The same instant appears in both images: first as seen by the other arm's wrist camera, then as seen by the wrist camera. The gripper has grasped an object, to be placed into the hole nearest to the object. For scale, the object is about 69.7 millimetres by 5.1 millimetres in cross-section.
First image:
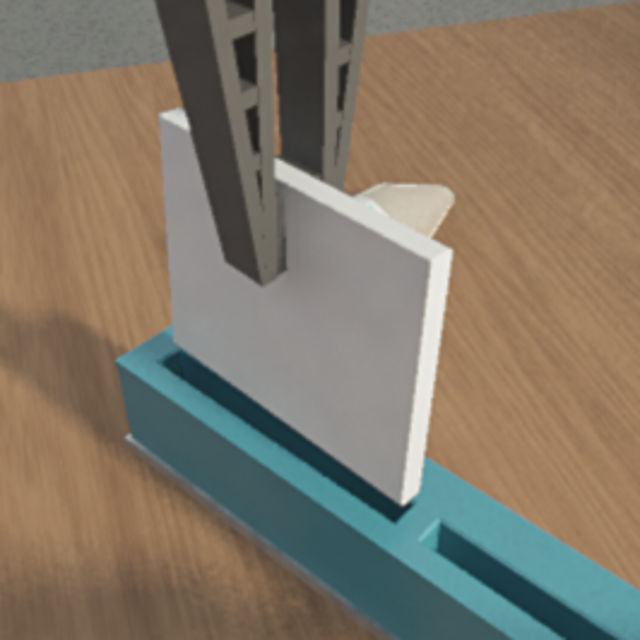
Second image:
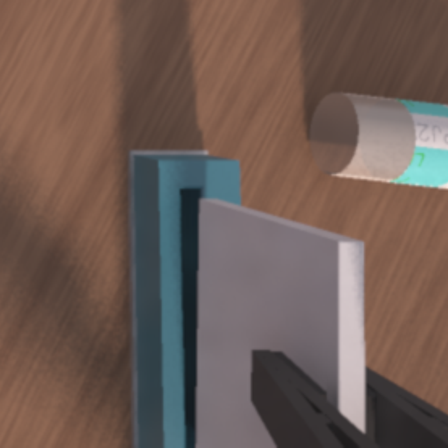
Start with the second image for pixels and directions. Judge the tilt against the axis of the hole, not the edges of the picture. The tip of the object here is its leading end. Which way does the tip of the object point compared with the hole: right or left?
Left

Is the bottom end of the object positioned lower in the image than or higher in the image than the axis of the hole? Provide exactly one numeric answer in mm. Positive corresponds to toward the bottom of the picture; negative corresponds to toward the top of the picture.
1.6

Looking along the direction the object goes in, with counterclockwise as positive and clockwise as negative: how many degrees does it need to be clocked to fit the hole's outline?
2°

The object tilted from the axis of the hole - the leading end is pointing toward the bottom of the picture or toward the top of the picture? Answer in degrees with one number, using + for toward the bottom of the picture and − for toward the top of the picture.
0

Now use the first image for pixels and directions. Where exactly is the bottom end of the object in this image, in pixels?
(286, 411)

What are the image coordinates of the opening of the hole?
(277, 427)

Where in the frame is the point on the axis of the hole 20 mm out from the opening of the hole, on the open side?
(272, 359)

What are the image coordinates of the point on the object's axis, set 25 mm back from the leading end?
(288, 318)

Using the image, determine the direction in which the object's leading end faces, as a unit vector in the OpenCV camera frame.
[-0.10, 0.83, 0.55]

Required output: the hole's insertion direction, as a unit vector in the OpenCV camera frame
[-0.05, 0.79, 0.61]

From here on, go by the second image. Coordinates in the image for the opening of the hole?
(194, 316)

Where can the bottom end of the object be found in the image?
(206, 328)

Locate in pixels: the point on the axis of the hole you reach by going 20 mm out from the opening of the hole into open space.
(223, 343)

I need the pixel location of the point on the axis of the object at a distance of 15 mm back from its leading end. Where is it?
(234, 349)

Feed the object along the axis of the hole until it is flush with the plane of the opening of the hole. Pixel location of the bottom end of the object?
(199, 322)

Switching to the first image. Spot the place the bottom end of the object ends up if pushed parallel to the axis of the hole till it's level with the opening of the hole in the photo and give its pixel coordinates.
(287, 427)
